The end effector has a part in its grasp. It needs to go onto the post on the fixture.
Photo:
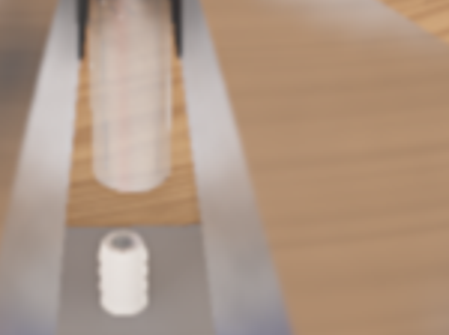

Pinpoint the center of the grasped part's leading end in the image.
(132, 171)
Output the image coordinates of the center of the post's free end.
(122, 242)
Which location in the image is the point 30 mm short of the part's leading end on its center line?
(129, 12)
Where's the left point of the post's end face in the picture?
(104, 242)
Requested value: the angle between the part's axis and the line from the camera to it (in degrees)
55°
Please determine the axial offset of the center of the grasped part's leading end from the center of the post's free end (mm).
17.1 mm
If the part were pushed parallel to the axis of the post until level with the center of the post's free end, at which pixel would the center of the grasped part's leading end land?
(133, 246)
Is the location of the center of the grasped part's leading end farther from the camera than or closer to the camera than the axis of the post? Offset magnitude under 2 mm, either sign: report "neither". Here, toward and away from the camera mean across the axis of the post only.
neither
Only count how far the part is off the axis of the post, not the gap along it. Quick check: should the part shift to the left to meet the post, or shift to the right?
It should shift to the left.
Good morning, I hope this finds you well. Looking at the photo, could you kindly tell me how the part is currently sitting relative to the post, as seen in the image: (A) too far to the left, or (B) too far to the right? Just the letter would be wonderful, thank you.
B
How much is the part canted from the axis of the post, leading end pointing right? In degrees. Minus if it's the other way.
0
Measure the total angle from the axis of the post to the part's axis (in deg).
0°
